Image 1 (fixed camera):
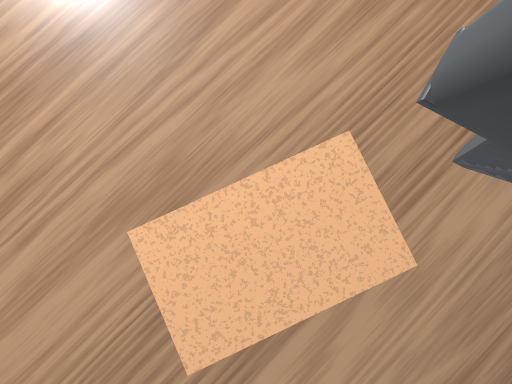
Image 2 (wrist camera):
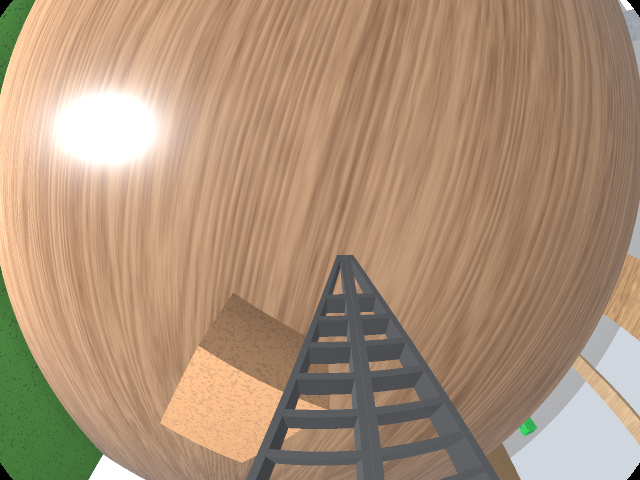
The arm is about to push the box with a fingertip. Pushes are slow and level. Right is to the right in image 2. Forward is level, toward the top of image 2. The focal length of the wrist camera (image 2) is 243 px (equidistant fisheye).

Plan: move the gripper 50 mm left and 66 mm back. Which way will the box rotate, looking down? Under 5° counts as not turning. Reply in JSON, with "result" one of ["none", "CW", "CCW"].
{"result": "none"}

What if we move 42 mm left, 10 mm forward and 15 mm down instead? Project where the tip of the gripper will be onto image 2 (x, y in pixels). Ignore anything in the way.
(261, 232)

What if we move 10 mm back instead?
(343, 280)
